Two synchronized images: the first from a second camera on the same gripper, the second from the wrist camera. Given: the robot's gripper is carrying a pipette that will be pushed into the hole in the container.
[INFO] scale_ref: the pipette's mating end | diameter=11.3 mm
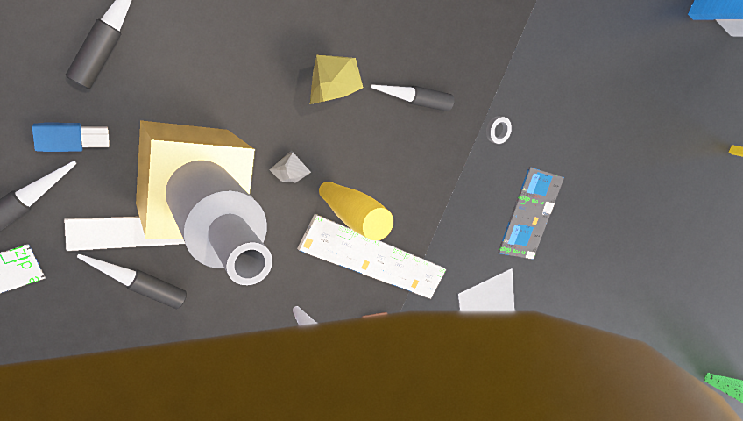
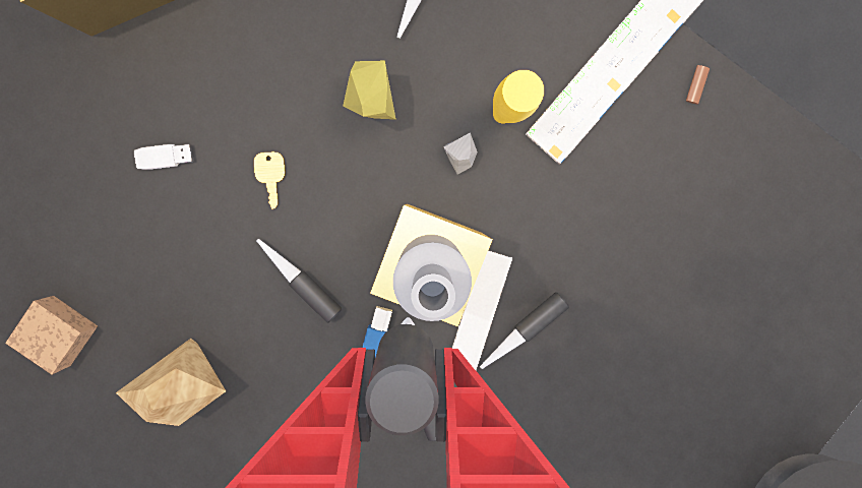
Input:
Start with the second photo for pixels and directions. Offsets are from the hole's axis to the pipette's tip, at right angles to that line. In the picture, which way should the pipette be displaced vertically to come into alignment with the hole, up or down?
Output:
Down
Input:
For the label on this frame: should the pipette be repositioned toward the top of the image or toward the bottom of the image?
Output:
Bottom
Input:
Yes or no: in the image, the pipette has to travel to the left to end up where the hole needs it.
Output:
No
